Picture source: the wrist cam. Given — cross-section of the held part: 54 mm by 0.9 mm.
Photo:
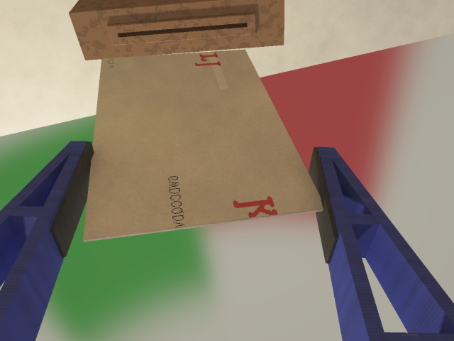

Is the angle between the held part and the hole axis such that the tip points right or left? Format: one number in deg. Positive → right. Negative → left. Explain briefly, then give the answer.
Tip at (175, 54)
50 mm back along its center line: (191, 130)
If it were straight, that would be at (156, 135)
The difference has a component of 32.2 px right
At about 3.53 px/mm, that's 32.2 / 3.53 = 9.1 mm
Its back end leans asin(9.1 / 50) = 10° that way, so its tip points left
So: -10

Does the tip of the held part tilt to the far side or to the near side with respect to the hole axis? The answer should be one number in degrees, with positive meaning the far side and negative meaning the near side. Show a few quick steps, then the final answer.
Tip at (175, 54)
50 mm back along its center line: (191, 130)
If it were straight, that would be at (156, 135)
The difference has a component of 10.7 px to the near side
At about 2.76 px/mm, that's 10.7 / 2.76 = 3.9 mm
Its back end leans asin(3.9 / 50) = 4° that way, so its tip points to the far side
So: 4

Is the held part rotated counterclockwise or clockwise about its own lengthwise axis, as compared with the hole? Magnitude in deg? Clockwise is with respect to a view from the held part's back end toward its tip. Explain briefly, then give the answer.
Across its tip, its midline runs from (105, 59) to (241, 50)
Matched to the hole, that would run from (107, 66) to (241, 43)
So it's rolled about 6° clockwise
So: Clockwise, 6°
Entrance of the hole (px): (181, 30)
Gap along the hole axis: 22.4 mm
